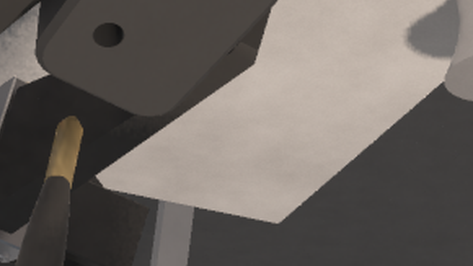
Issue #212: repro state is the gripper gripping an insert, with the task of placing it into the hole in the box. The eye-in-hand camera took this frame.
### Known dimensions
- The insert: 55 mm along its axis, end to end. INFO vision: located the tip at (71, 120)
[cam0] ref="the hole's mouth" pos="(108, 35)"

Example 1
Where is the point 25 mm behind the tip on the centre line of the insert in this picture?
(42, 251)
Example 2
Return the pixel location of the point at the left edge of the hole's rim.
(93, 35)
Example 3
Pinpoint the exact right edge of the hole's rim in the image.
(123, 35)
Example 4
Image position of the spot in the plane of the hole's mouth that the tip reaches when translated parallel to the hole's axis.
(74, 82)
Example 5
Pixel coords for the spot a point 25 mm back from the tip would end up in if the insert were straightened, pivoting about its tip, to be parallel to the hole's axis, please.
(62, 256)
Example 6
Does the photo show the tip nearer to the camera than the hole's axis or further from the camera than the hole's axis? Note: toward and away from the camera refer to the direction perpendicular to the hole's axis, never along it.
Further
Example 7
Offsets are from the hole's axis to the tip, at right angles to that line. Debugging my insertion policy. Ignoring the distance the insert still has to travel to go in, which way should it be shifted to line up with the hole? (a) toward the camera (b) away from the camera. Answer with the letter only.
a
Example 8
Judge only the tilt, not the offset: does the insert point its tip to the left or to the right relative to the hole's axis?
Right
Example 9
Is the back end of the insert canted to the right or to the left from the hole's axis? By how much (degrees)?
Left, 5.9°
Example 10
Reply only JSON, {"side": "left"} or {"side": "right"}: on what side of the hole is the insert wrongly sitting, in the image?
{"side": "left"}
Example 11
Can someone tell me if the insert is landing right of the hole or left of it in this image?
It's landing left of it.
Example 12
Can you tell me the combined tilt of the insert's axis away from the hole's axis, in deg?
6.0°
